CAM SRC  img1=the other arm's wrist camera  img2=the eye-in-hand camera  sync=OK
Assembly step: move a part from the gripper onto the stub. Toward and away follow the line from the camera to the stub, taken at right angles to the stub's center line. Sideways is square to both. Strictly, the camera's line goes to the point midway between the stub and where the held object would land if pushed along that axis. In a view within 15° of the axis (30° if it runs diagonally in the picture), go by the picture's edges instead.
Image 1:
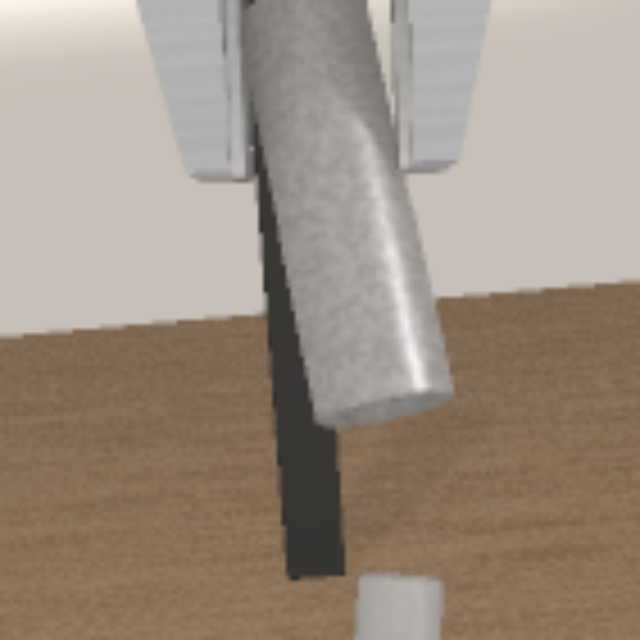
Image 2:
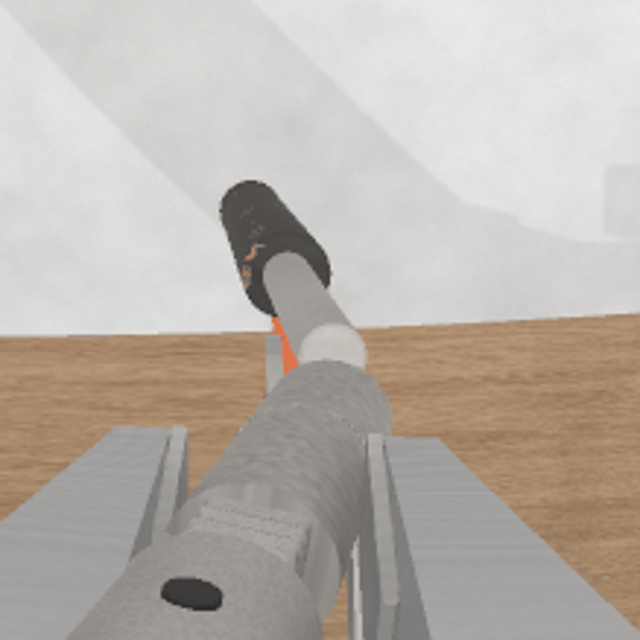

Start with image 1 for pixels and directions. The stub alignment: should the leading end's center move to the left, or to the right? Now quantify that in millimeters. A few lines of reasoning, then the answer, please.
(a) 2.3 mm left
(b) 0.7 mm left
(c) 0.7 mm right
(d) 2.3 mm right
Leading end at (385, 410), stub at (401, 576)
Gap along the axis ≈ 14.9 mm
Pushed straight on, it lands at (375, 573)
Its miss has a component of 25.3 px to the left
Scale that way ≈ 10.94 px/mm
Offset = 25.3 / 10.94 = 2.3 mm
=> d

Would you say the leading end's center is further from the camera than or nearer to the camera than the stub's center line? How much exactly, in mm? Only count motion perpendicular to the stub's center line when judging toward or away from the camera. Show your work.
Image 1: leading end at (385, 410), stub at (401, 576)
Image 2: leading end at (328, 421), stub at (333, 358)
Let g be the gap along the axis, d the offset away from image 1's camera, and s the offset to the right in image 1
s ≈ -2.3 mm
In image 1 it looks 15.0 mm out along the axis: 1.0 g - 0.03 d = 15.0
In image 2 it looks 5.4 mm out along the axis: 0.27 g - 0.82 d + 0.5 s = 5.4
Solving: g = 14.9 mm, d = -3.1 mm
=> 3.1 mm nearer

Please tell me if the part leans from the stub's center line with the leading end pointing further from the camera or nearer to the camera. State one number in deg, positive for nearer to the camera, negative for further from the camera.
1

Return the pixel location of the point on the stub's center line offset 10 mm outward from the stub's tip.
(407, 468)

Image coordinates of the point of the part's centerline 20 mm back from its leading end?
(342, 205)

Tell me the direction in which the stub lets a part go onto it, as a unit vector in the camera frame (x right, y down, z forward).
[-0.08, 0.99, -0.14]

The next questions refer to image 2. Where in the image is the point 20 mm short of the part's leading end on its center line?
(295, 482)

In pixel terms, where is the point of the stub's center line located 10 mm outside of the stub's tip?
(346, 380)

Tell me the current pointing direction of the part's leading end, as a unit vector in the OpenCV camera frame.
[0.18, -0.02, 0.98]

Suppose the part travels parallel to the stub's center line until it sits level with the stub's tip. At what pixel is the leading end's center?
(311, 383)
